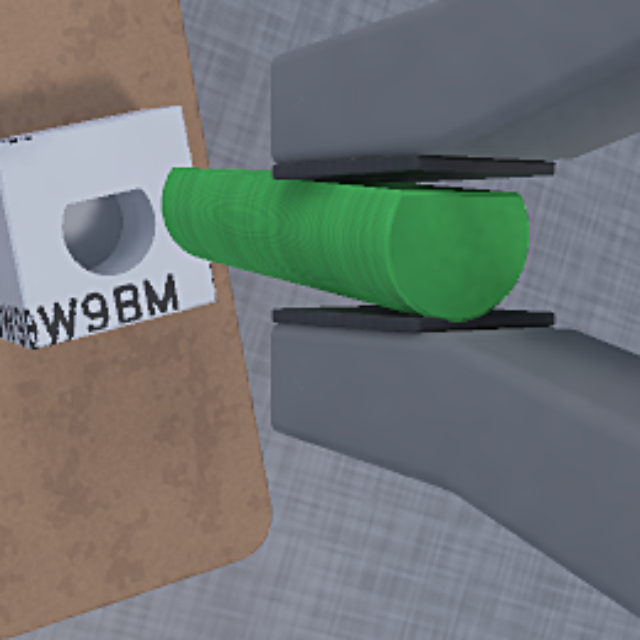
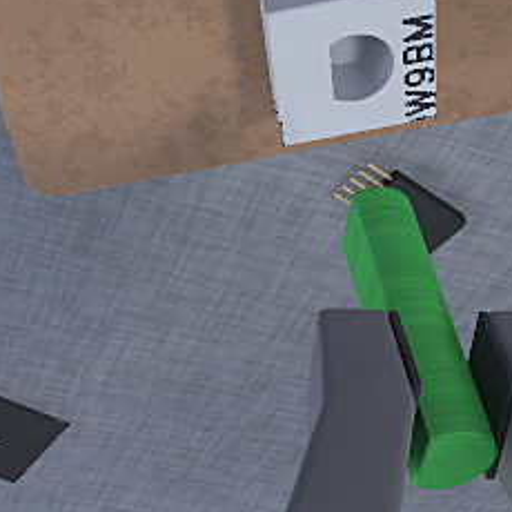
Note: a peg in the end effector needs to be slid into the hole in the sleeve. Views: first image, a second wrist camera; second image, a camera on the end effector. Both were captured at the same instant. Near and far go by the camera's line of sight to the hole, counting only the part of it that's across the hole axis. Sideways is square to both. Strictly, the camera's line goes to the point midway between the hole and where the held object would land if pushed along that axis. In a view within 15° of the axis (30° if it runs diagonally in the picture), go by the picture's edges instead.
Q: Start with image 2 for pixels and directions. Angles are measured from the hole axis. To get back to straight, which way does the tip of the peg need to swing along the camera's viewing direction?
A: Away from the camera

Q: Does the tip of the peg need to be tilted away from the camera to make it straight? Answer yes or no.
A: yes

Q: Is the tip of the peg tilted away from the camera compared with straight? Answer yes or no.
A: no

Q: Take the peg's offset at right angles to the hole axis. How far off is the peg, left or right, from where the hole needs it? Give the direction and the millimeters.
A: 4.2 mm left

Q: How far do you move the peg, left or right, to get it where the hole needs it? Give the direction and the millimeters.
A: 4.2 mm right

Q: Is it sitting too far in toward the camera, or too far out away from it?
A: Too far out away from it

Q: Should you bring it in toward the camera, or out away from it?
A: In toward the camera

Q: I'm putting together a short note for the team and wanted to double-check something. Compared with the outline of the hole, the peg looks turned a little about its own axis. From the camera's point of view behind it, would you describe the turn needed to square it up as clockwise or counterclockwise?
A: Counterclockwise

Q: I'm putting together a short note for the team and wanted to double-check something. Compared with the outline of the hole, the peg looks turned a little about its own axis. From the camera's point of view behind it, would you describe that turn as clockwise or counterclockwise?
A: Clockwise

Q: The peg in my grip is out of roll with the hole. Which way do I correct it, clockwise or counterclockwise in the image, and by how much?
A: Counterclockwise, by 13°.
